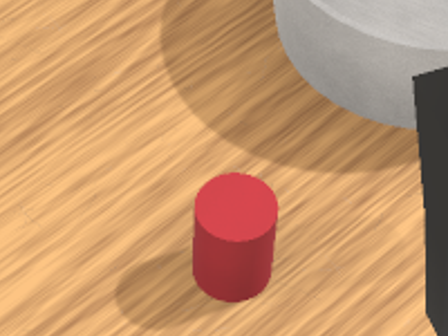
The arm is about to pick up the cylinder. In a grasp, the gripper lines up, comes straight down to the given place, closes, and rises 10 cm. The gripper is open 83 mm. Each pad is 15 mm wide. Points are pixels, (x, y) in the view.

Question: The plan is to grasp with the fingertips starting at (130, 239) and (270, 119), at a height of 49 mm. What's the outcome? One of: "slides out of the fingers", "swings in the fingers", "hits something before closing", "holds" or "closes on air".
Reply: closes on air
